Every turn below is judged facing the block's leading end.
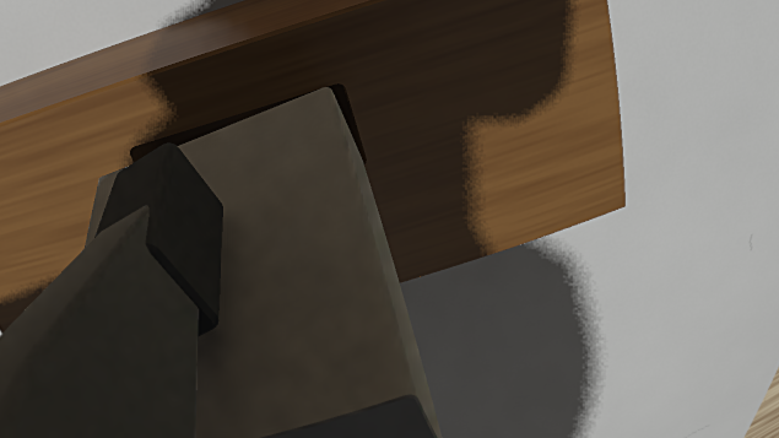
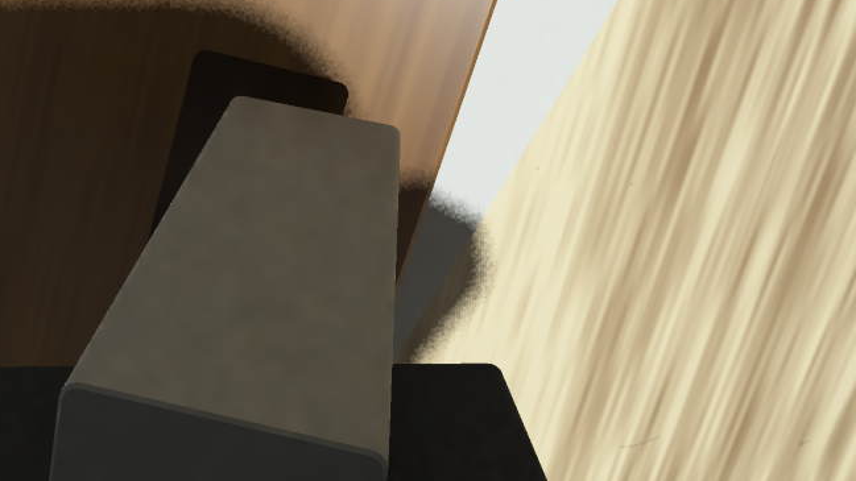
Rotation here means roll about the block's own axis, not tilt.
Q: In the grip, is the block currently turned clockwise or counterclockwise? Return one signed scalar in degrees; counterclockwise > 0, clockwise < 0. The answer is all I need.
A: +9.2

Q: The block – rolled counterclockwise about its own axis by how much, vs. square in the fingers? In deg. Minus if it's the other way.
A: +9.2

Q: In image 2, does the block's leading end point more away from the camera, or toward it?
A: away
